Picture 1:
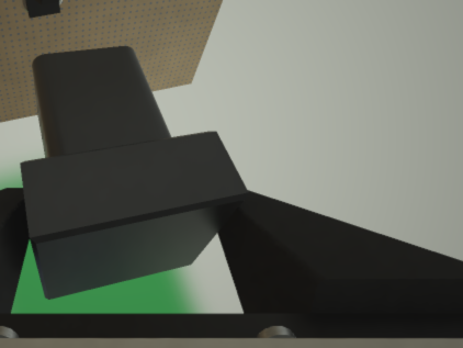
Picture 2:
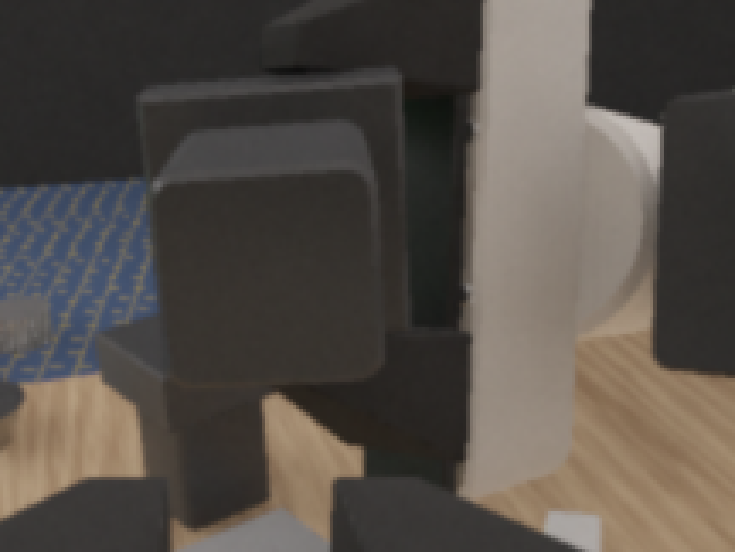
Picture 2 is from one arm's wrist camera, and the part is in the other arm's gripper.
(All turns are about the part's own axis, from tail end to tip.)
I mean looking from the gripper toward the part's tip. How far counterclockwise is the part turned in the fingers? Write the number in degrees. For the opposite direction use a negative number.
-5
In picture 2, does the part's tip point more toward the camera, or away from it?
Toward
